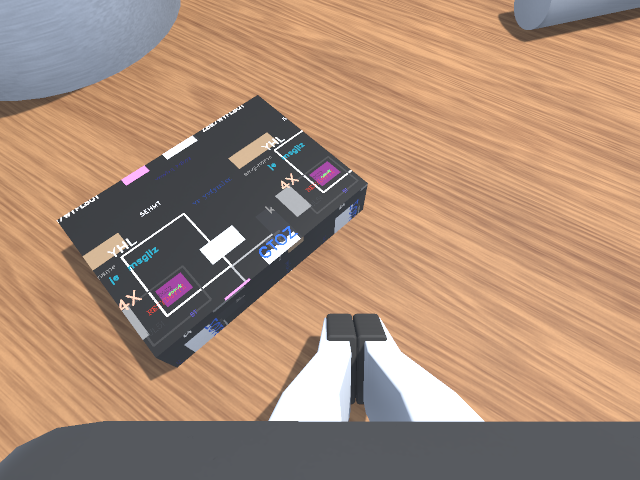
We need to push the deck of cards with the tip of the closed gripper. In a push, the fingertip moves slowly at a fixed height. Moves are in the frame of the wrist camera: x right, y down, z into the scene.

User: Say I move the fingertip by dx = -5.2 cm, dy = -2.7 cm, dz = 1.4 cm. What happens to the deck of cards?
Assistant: It slides, and turns clockwise by about 25° (seen from above).

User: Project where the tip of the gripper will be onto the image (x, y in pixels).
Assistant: (203, 258)

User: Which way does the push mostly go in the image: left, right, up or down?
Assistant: left

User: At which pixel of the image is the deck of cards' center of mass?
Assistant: (222, 214)

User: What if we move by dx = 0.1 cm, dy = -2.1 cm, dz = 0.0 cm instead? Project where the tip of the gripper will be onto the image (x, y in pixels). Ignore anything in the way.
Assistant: (354, 279)
